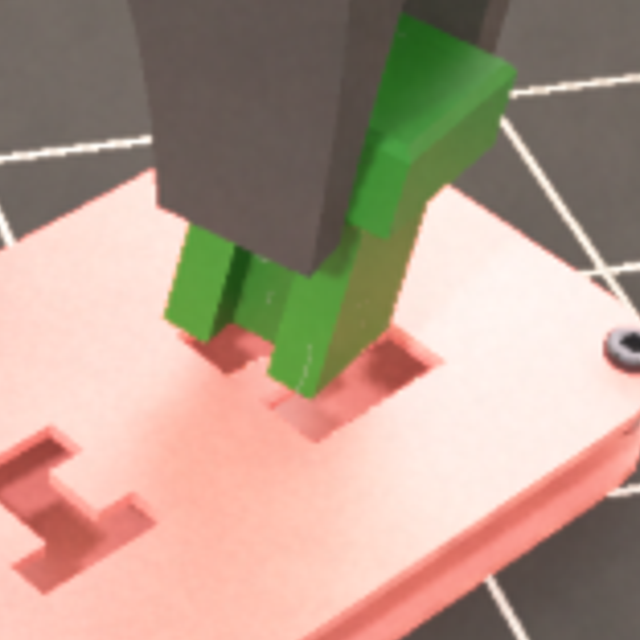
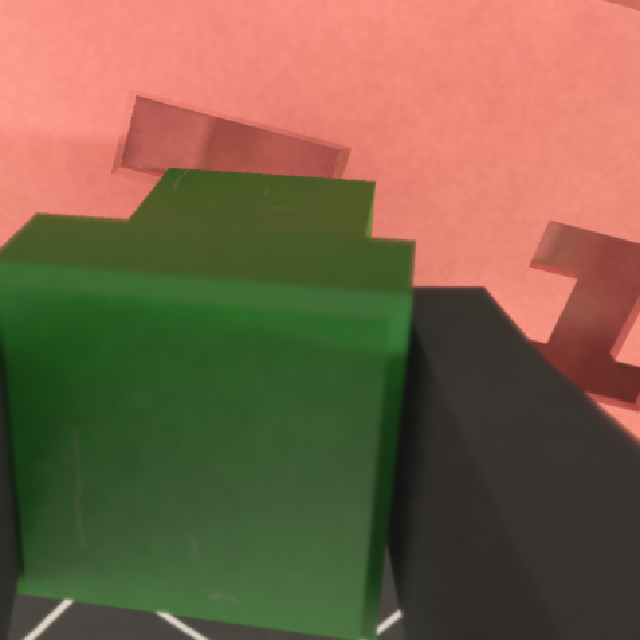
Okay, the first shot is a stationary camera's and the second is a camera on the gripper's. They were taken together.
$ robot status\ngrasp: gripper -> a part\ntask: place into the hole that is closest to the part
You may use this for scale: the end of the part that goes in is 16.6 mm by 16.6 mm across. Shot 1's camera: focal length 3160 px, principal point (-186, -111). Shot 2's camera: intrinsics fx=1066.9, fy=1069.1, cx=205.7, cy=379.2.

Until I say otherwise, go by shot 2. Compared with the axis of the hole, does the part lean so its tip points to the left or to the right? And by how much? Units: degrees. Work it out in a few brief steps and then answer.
Tip at (268, 268)
30 mm back along its center line: (195, 454)
If it were straight, that would be at (270, 478)
The difference has a component of 76.1 px to the left
At about 16.87 px/mm, that's 76.1 / 16.87 = 4.5 mm
Its tail end leans asin(4.5 / 30) = 9° that way, so its tip points to the right
Answer: 9 deg right
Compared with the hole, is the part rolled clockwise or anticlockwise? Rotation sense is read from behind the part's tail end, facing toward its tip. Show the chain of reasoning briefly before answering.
Across its tip, its midline runs from (180, 261) to (359, 275)
Matched to the hole, that would run from (183, 241) to (355, 296)
So it's rolled about 14° anticlockwise
Answer: anticlockwise
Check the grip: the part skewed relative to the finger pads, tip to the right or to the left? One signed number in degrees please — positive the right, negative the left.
11
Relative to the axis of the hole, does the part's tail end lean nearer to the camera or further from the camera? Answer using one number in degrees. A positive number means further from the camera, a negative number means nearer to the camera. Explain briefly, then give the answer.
Tip at (268, 268)
30 mm back along its center line: (195, 454)
If it were straight, that would be at (270, 478)
The difference has a component of 16.6 px nearer to the camera
At about 13.89 px/mm, that's 16.6 / 13.89 = 1.2 mm
Its tail end leans asin(1.2 / 30) = 2° that way, so its tip points further from the camera
Answer: -2
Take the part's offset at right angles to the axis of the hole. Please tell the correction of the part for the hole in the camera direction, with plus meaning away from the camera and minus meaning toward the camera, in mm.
-1.8 mm
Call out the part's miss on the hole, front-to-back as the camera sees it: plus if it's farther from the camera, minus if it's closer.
+1.8 mm
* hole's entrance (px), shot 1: (310, 348)
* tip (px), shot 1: (275, 329)
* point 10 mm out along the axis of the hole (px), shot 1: (324, 272)
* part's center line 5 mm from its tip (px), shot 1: (287, 287)
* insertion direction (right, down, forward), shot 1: [-0.04, 0.83, 0.56]
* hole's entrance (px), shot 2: (213, 222)
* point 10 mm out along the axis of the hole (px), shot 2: (207, 270)
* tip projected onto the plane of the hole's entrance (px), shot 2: (268, 245)
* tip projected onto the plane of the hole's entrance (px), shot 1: (268, 366)
